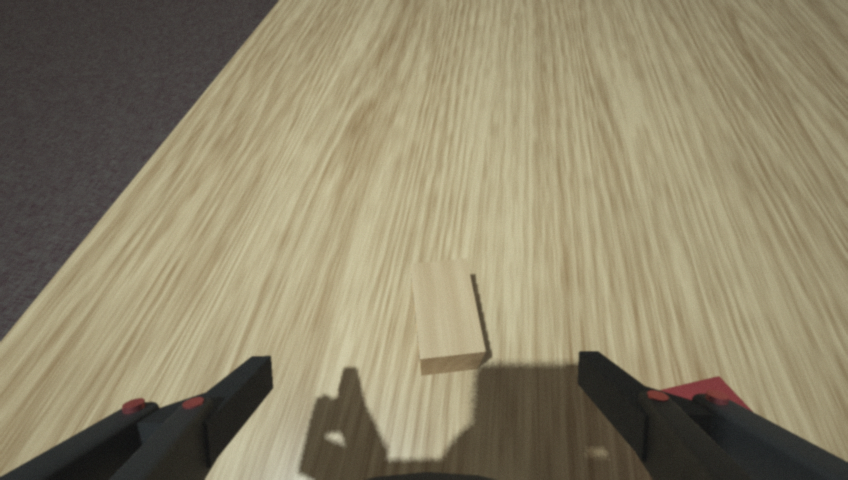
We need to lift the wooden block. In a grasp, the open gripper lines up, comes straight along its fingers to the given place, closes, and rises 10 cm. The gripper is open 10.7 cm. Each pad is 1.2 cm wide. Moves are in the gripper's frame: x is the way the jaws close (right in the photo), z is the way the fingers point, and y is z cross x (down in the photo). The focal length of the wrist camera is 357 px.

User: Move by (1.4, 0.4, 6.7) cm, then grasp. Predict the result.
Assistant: It's held firmly, and lifts cleanly.
